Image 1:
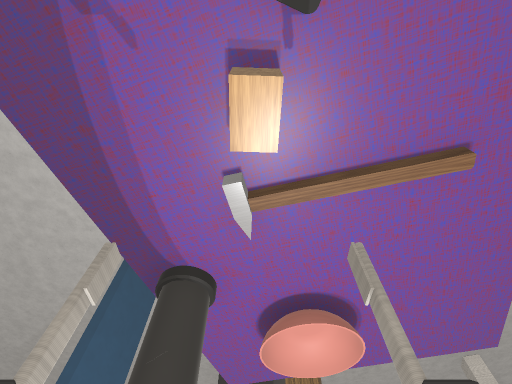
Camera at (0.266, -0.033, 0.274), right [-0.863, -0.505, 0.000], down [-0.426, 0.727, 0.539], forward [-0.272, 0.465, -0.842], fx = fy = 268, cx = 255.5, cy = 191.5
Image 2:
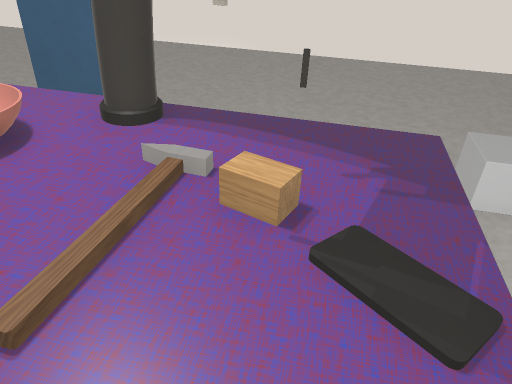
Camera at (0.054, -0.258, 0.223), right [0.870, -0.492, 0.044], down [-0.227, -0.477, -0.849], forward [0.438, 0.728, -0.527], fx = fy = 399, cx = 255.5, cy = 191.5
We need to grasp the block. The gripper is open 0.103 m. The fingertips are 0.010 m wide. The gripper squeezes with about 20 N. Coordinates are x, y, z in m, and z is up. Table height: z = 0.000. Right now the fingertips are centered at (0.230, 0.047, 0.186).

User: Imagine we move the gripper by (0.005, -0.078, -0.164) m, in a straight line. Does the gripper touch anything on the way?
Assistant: No

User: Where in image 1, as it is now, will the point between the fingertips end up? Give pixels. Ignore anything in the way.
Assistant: (286, 44)

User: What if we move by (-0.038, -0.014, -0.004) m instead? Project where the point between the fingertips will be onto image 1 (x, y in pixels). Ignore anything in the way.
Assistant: (318, 254)

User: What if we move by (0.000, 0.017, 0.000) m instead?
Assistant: (216, 273)

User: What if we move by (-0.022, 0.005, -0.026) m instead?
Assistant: (267, 237)

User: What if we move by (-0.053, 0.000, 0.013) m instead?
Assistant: (333, 313)

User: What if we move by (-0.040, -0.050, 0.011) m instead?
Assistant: (390, 227)

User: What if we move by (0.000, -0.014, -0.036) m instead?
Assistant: (250, 185)

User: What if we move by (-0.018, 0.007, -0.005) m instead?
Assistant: (259, 264)
